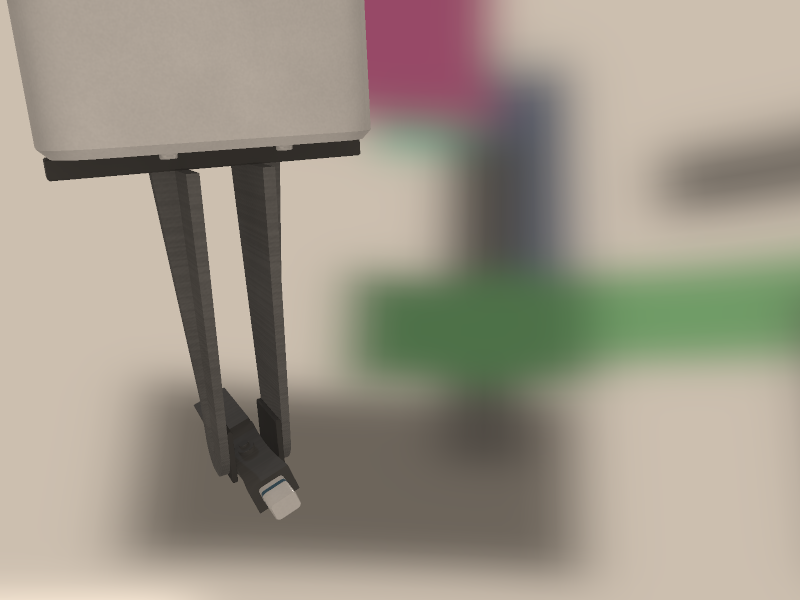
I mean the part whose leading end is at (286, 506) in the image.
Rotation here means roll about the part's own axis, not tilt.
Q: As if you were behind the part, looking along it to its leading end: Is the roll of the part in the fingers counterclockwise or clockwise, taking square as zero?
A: clockwise

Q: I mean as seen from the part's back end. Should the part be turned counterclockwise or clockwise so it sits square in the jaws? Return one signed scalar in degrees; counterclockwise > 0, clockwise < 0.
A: 19

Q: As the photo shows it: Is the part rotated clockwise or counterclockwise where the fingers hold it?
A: counterclockwise
